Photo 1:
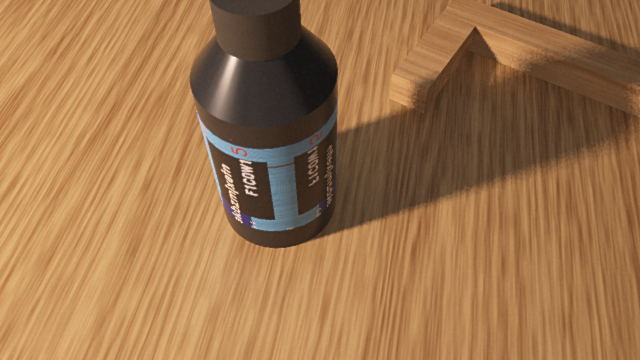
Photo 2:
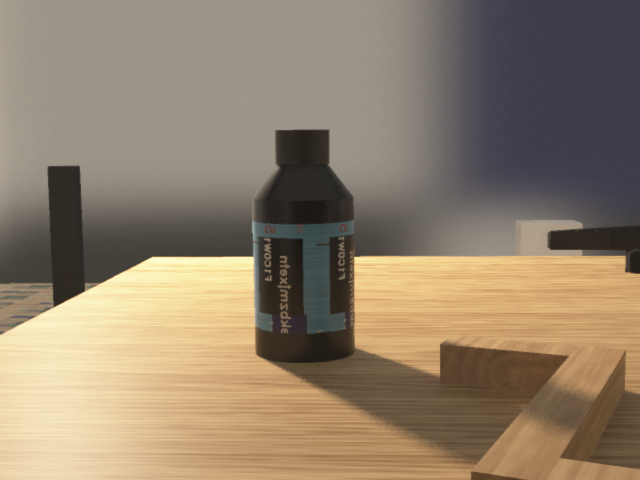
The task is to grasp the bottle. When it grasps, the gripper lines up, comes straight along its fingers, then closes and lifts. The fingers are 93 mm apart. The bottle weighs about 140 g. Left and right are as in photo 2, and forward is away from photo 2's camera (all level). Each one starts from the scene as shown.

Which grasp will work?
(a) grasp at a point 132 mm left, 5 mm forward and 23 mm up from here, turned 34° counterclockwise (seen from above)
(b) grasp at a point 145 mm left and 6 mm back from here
(b)
